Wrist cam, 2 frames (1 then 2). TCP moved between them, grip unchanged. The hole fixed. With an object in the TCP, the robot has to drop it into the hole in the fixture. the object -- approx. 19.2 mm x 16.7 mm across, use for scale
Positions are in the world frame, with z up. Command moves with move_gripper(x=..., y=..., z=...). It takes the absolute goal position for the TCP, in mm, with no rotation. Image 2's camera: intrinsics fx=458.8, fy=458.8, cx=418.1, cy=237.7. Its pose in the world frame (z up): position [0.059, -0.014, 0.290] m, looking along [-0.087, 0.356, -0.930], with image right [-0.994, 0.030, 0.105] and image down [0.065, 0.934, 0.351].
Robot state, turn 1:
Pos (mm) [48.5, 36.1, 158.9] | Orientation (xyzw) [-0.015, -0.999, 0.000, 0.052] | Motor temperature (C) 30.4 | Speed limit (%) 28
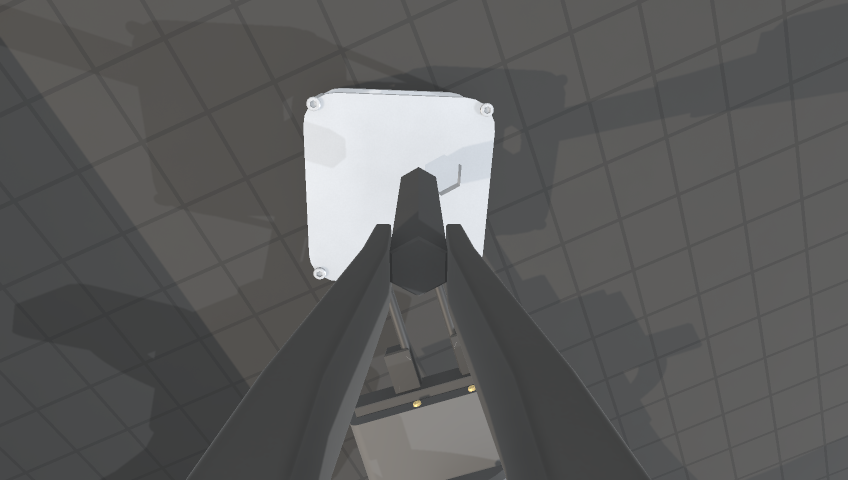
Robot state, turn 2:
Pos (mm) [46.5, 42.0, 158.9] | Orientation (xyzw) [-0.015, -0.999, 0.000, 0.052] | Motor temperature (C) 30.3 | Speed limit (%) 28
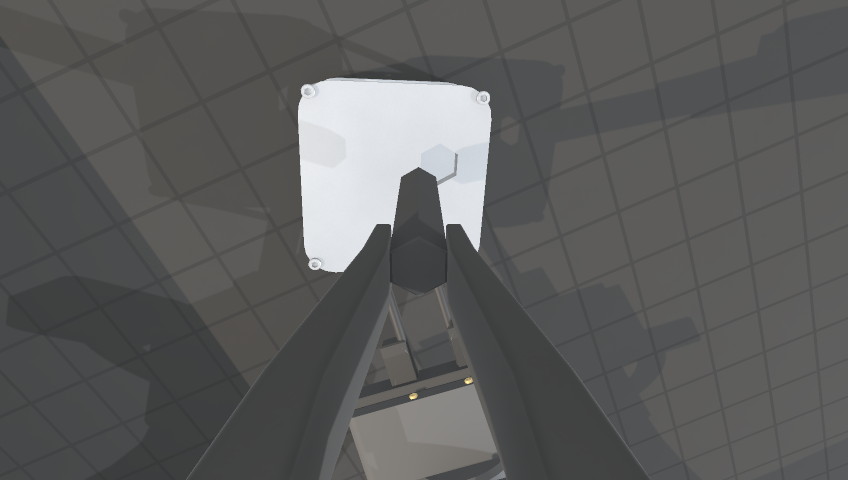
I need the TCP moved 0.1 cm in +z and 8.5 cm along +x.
move_gripper(x=131.5, y=42.0, z=159.9)
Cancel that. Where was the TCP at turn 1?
[48.5, 36.1, 158.9]
